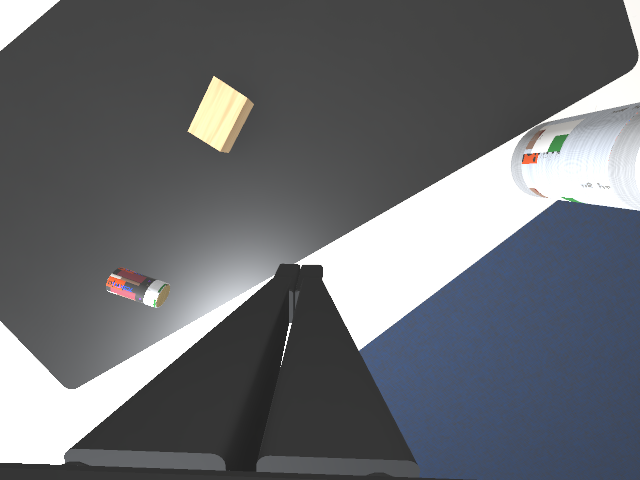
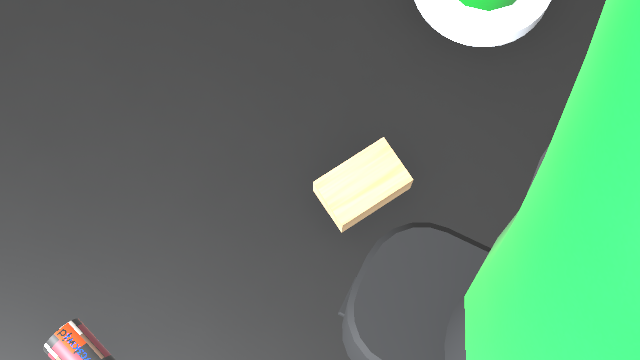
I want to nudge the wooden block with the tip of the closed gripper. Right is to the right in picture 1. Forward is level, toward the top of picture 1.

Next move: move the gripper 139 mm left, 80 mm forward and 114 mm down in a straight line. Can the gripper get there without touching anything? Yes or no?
Yes
